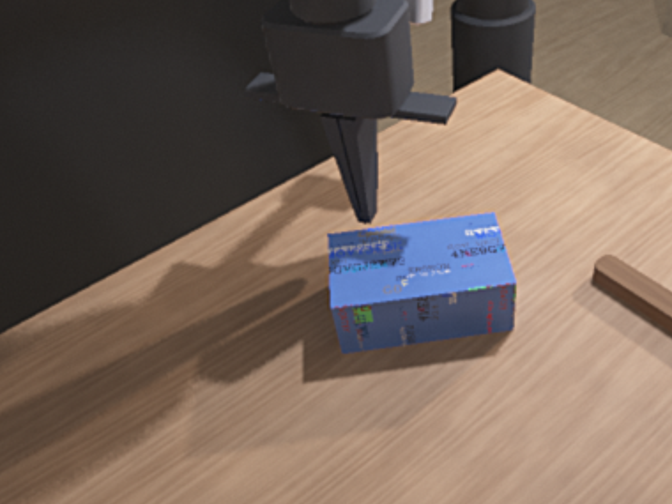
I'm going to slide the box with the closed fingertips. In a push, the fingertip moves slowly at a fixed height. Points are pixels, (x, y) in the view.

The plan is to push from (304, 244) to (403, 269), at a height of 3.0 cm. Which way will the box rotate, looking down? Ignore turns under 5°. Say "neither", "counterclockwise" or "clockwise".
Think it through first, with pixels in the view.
In the view, it goes mostly right.
The center of mass is at (420, 281). Projected to the push's height, it's at (419, 272).
The push's line passes through the center of mass.
Pushing right, through the center of mass, slides it with almost no turn.
Answer: neither
